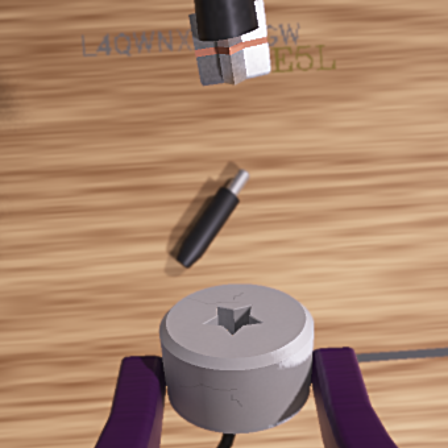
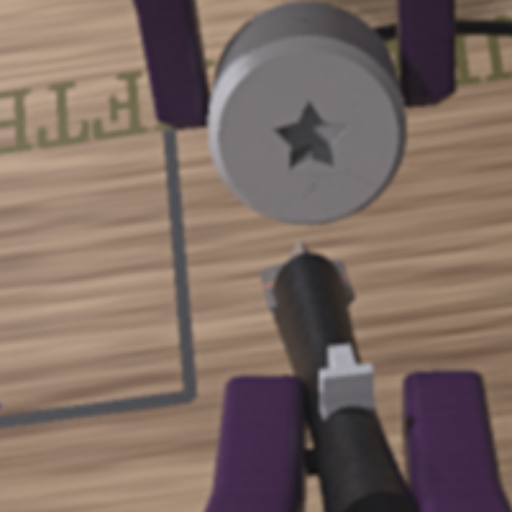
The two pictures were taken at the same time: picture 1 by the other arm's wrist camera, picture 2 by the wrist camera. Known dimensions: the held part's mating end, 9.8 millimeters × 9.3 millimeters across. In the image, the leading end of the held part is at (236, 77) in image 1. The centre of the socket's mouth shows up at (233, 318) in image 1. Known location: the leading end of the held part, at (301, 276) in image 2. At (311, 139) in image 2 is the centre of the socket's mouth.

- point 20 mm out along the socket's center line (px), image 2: (314, 203)
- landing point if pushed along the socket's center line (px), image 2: (297, 133)
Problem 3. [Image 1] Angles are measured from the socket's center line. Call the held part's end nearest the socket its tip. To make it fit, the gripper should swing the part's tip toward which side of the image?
Left
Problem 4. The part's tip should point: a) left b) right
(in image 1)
a
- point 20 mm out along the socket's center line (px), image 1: (228, 213)
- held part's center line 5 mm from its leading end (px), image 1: (230, 37)
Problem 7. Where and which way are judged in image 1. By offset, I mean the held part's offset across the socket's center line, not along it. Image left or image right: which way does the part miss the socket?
Image right
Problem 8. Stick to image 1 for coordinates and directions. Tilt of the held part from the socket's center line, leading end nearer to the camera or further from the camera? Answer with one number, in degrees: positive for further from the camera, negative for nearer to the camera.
-1
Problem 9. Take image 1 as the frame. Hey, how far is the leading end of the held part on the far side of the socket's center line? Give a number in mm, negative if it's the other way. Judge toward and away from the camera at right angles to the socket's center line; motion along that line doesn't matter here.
-1.1
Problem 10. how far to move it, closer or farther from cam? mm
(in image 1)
farther, 1.1 mm
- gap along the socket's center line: 40.1 mm
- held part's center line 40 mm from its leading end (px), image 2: (365, 501)
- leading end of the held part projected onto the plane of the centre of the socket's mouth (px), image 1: (243, 320)
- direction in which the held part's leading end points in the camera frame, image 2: [-0.16, -0.63, 0.76]
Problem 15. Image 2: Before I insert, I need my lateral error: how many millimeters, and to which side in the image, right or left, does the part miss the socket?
2.0 mm, left
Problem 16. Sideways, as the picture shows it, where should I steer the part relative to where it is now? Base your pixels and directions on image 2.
Further right
